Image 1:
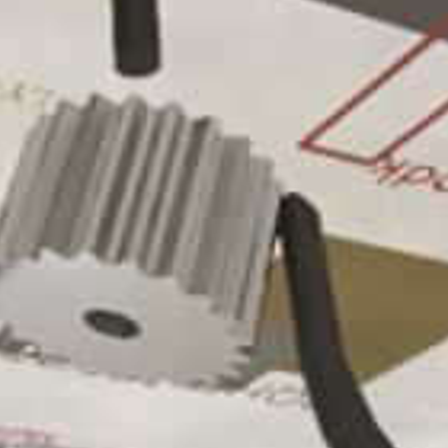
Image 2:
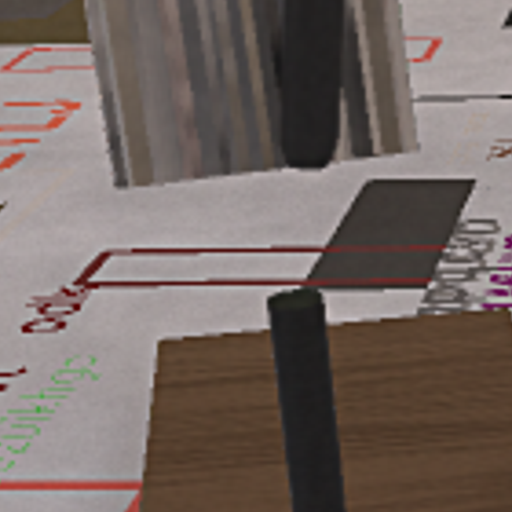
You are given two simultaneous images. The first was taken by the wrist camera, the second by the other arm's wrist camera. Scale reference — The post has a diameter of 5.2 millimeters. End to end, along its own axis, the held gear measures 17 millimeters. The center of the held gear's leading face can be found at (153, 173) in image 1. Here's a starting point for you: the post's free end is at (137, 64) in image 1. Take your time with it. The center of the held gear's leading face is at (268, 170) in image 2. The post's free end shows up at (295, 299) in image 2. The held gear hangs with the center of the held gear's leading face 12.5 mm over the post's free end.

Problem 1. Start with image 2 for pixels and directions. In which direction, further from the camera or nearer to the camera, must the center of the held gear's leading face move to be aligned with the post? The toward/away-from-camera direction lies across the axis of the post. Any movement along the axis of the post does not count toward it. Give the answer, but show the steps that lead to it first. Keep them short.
Image 2: leading end at (268, 170), post at (295, 299)
Image 1: leading end at (153, 173), post at (137, 64)
Let g be the gap along the axis, d the offset away from image 2's camera, and s the offset to the right in image 2
s ≈ -1.1 mm
In image 2 it looks 11.3 mm out along the axis: 0.94 g + 0.33 d = 11.3
In image 1 it looks 1.1 mm across the axis (right is positive): -0.96 d + 0.26 s = 1.1
Solving: g = 12.5 mm, d = -1.4 mm
Final answer: further
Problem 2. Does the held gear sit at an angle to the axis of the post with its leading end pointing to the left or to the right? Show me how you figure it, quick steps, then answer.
Leading end at (268, 170)
10 mm back along its center line: (250, 53)
If it were straight, that would be at (254, 55)
The difference has a component of 4.0 px to the left
At about 11.71 px/mm, that's 4.0 / 11.71 = 0.3 mm
Its back end leans asin(0.3 / 10) = 2° that way, so its leading end points to the right
Final answer: right
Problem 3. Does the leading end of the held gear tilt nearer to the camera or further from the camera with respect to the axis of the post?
nearer
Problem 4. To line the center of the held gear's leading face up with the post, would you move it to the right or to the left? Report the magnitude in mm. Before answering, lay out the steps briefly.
Leading end at (268, 170), post at (295, 299)
Gap along the axis ≈ 12.5 mm
Pushed straight on, it lands at (283, 305)
Its miss has a component of 12.2 px to the left
Scale that way ≈ 11.06 px/mm
Offset = 12.2 / 11.06 = 1.1 mm
Final answer: 1.1 mm right
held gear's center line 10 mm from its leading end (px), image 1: (129, 258)
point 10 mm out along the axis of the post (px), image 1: (141, 145)
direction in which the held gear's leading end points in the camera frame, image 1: [0.26, -0.78, 0.57]
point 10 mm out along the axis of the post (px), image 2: (283, 192)
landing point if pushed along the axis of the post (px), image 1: (147, 72)
